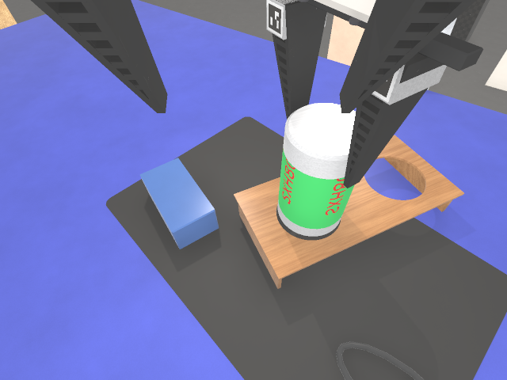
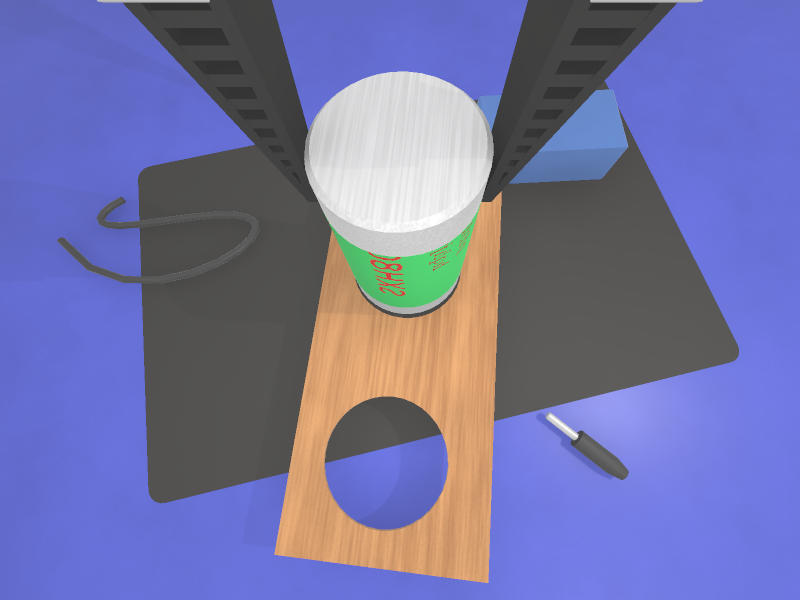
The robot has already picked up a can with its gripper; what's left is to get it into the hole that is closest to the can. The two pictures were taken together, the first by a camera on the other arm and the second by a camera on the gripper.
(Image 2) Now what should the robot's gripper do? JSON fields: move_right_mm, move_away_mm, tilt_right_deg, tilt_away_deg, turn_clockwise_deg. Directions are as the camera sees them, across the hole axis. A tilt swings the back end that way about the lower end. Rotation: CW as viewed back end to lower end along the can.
{"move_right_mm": 0.0, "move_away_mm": 0.2, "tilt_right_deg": 2, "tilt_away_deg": 0, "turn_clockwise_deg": 0}
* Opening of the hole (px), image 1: (308, 212)
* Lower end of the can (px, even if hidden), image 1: (308, 209)
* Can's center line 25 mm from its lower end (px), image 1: (313, 192)
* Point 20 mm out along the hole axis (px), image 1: (311, 198)
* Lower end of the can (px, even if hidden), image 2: (407, 263)
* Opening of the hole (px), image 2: (407, 265)
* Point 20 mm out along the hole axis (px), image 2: (407, 249)
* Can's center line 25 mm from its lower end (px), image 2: (405, 242)
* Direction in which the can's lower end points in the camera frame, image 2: [0.05, 0.28, 0.96]
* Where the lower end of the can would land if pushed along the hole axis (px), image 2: (407, 266)
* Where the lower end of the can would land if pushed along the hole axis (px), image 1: (308, 212)
